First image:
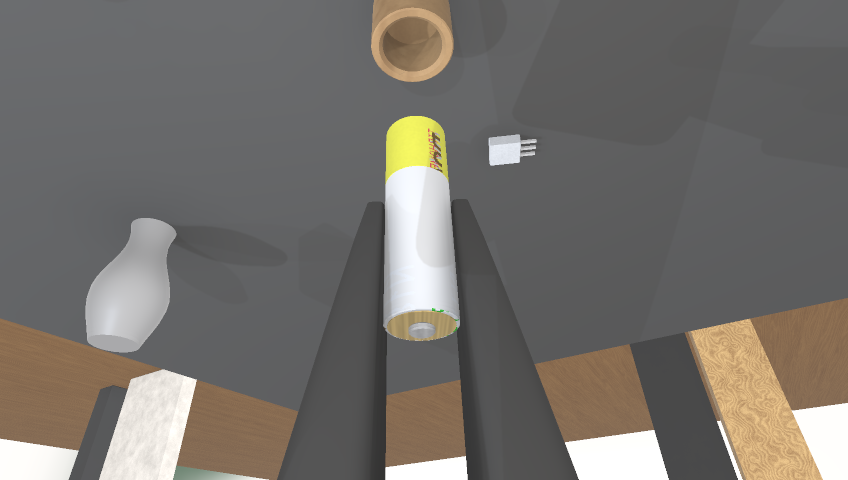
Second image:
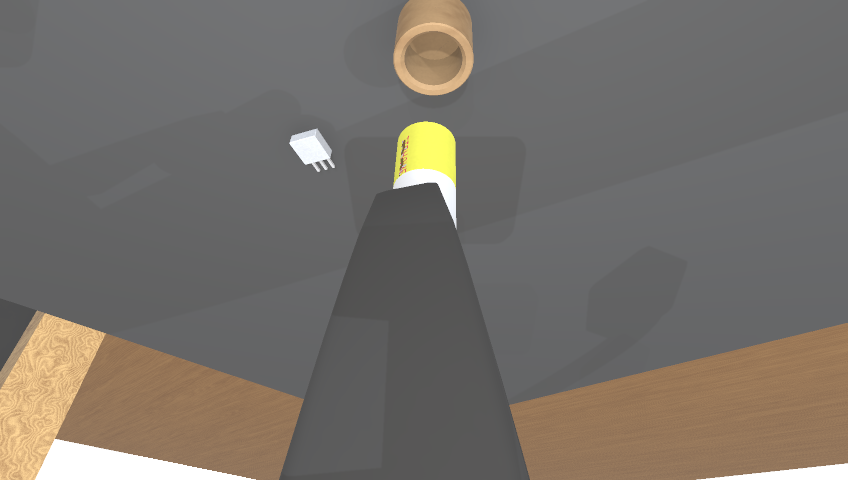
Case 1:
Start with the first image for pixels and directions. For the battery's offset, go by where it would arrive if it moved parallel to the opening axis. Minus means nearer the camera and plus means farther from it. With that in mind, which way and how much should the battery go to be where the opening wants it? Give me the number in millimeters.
-0.8 mm
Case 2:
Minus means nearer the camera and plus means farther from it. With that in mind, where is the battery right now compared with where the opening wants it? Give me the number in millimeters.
+0.8 mm
